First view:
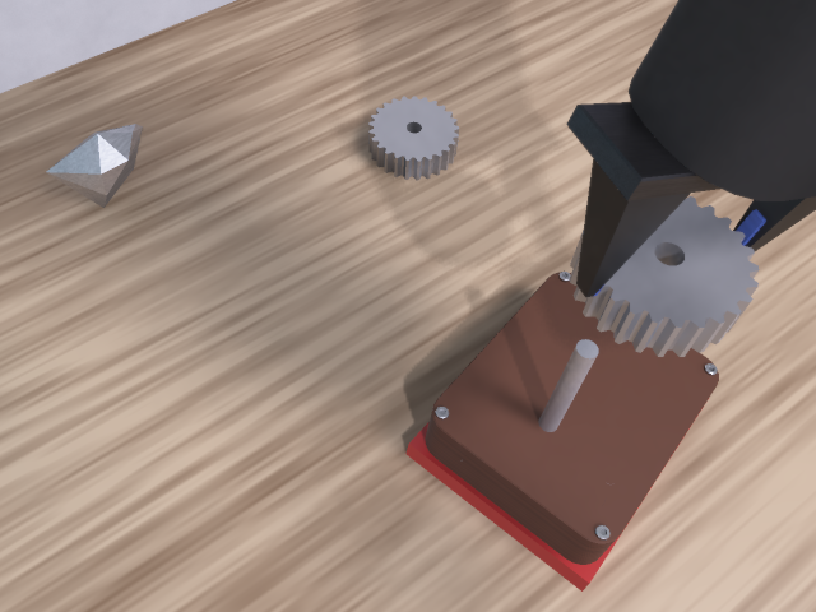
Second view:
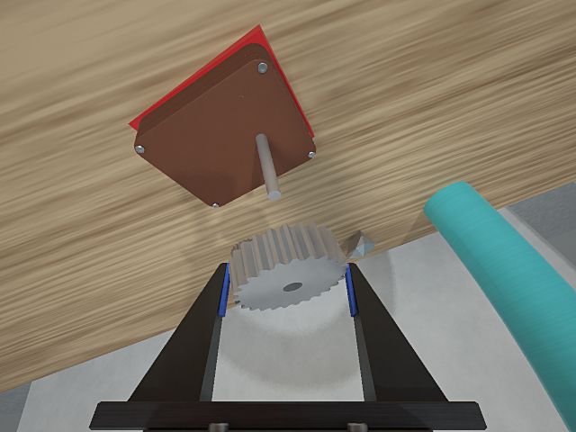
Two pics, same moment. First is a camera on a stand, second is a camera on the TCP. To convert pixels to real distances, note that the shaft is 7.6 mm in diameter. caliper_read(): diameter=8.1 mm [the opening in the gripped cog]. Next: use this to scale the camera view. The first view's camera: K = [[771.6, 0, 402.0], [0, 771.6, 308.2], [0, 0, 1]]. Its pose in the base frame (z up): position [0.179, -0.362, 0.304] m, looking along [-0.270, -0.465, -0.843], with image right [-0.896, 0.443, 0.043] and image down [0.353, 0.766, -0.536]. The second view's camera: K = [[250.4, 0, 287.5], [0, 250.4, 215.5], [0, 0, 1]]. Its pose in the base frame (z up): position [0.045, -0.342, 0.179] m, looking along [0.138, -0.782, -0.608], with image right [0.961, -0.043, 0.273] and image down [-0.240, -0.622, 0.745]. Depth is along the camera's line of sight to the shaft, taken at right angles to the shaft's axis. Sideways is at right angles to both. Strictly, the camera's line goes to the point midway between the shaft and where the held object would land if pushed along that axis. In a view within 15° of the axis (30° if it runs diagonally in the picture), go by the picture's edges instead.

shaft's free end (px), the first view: [587, 348]
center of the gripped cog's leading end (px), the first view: [652, 285]
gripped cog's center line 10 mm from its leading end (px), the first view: [664, 264]
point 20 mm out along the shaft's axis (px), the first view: [605, 314]
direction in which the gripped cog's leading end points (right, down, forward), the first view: [-0.05, 0.56, 0.82]
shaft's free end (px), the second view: [274, 195]
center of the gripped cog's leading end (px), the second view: [283, 256]
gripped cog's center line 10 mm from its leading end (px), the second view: [289, 277]
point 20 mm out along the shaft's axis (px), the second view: [281, 224]
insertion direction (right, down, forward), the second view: [-0.20, -0.78, 0.59]
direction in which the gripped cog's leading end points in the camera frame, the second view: [-0.25, -0.77, 0.59]
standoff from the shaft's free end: 42.2 mm
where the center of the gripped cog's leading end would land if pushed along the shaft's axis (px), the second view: [268, 186]
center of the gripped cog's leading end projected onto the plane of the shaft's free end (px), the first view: [607, 364]
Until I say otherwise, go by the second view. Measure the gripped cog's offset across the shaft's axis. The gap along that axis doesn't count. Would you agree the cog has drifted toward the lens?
Yes
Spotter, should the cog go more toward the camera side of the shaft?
No
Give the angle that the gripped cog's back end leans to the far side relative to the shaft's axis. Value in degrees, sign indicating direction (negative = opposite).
-0.1
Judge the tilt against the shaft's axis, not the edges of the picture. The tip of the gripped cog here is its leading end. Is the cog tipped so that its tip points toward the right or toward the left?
Its tip points toward the left.
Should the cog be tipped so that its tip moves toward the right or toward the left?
Its tip should move toward the right.
